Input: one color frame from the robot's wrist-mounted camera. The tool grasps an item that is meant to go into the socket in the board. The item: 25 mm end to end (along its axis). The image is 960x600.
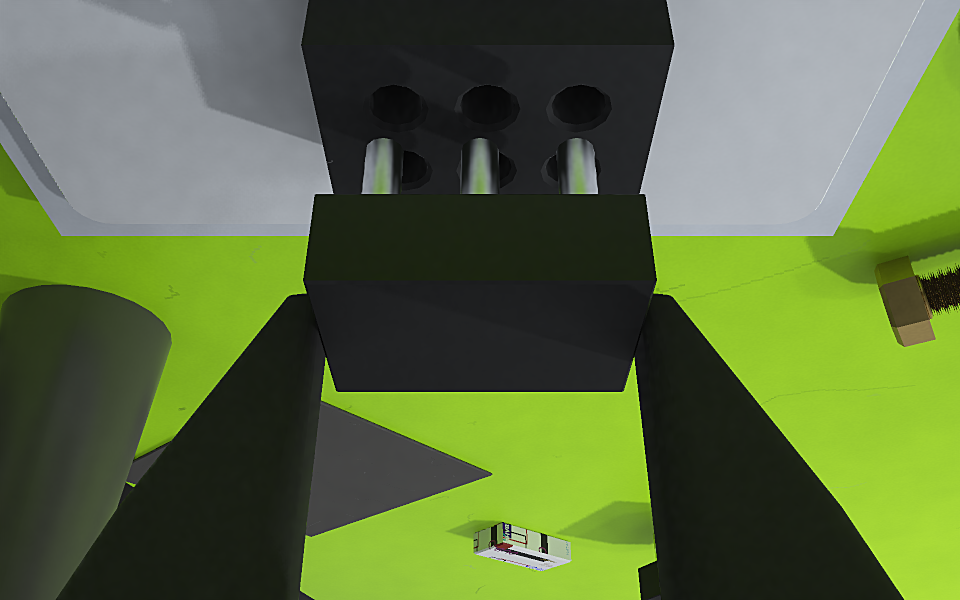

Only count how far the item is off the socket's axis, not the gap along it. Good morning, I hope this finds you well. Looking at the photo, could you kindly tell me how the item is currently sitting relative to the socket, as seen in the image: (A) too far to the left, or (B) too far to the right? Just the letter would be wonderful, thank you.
A
